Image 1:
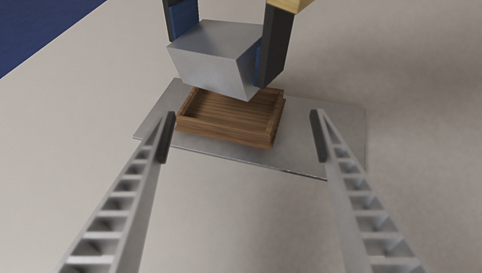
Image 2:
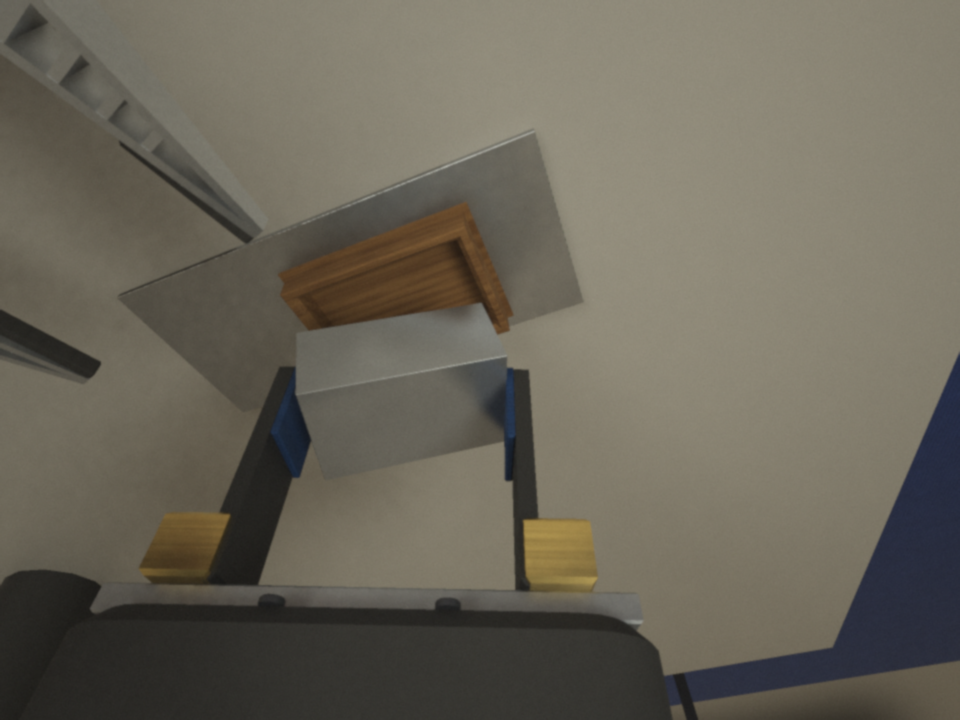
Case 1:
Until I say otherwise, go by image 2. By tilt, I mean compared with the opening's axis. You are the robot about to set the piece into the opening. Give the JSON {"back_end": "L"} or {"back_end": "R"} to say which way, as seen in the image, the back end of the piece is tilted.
{"back_end": "R"}

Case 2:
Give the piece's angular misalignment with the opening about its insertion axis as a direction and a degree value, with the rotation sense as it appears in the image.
clockwise 20 deg

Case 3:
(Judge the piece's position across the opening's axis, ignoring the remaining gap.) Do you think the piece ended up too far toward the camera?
No

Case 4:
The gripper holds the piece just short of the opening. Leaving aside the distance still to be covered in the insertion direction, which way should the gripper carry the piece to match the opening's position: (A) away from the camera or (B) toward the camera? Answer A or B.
B

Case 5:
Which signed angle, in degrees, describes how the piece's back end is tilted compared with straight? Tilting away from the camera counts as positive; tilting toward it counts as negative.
-6°

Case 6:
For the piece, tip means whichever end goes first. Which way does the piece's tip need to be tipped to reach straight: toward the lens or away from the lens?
Toward the lens, by 6°.

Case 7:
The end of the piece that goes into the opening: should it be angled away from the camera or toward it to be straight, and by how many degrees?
Toward the camera, 6°

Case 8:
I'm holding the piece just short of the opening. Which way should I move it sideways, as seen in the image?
Left.

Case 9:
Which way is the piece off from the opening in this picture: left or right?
right
